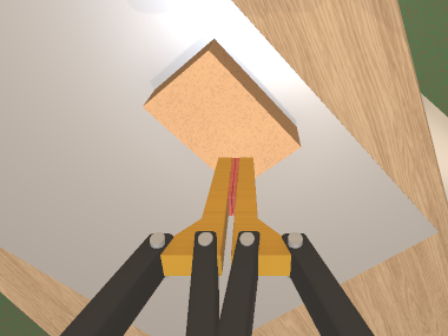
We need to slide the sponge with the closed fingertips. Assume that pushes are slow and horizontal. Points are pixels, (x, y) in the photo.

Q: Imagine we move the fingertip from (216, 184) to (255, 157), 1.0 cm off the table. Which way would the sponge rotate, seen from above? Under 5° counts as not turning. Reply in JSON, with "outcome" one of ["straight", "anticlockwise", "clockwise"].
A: {"outcome": "anticlockwise"}
